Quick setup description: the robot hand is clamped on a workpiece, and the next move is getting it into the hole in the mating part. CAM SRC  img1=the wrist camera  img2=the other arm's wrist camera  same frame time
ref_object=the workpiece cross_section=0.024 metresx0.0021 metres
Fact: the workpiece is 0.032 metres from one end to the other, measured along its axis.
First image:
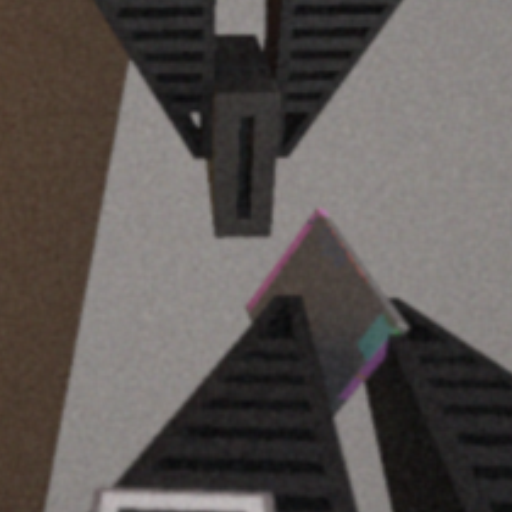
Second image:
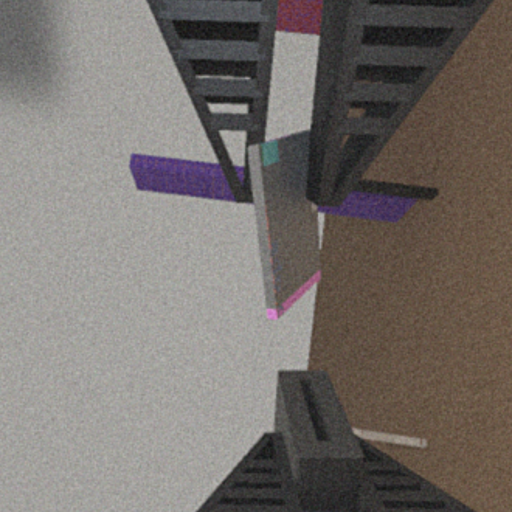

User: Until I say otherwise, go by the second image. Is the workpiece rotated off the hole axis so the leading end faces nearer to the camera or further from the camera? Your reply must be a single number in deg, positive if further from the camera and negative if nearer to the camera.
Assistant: 3

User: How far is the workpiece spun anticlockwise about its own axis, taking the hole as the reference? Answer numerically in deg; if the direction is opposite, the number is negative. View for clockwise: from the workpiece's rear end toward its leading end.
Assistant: -32

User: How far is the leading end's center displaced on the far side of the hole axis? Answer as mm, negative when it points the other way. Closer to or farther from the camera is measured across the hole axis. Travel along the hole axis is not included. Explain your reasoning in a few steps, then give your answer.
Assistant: The second image: leading end at (297, 297), hole at (314, 407)
The first image: leading end at (284, 259), hole at (245, 169)
Let g be the gap along the axis, d the offset away from the second image's camera, and s the offset to the right in the second image
s ≈ -5.8 mm
In the second image it looks 22.9 mm out along the axis: 0.84 g + 0.54 d + 0.02 s = 22.9
In the first image it looks 17.7 mm out along the axis: 0.49 g + 0.79 d - 0.36 s = 17.7
Solving: g = 24.4 mm, d = 4.6 mm
=> 4.6

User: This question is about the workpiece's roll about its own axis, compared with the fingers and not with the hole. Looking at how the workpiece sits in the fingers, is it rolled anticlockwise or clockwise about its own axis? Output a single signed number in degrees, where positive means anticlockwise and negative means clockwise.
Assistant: -31

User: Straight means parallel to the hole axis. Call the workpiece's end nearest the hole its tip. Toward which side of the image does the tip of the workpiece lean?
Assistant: Right
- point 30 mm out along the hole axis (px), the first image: (263, 252)
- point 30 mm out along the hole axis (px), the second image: (327, 280)
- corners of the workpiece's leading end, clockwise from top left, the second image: (267, 319), (313, 277), (321, 278), (277, 320)
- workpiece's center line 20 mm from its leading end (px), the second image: (288, 202)
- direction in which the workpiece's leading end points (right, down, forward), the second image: [0.17, 0.89, 0.43]
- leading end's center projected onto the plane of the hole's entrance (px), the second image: (289, 393)
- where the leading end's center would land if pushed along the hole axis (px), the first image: (266, 192)
